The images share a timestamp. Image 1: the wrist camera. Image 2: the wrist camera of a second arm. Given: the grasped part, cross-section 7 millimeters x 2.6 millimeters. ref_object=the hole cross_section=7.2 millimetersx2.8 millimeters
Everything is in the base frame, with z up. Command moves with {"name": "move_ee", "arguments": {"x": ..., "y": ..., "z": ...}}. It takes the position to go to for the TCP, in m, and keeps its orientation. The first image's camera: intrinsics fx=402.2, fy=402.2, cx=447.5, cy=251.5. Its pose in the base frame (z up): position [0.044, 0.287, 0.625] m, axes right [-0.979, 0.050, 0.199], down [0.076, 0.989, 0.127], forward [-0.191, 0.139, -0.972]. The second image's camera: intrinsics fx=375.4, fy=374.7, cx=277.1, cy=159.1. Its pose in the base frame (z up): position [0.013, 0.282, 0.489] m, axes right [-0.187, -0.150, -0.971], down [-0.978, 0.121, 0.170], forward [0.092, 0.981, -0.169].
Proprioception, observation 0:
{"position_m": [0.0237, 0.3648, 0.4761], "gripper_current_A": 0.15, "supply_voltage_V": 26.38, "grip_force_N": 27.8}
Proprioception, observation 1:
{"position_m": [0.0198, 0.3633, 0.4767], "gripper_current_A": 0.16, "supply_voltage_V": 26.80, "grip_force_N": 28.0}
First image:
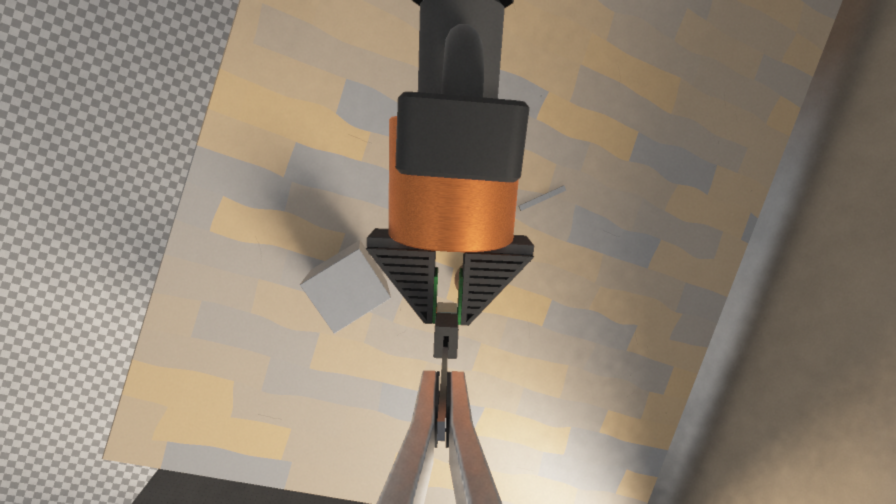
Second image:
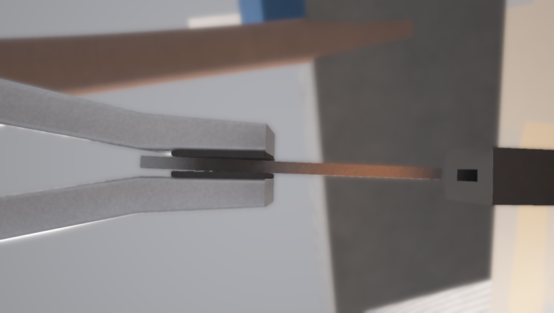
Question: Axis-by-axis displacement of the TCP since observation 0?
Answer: [-0.0039, -0.0015, 0.0006]
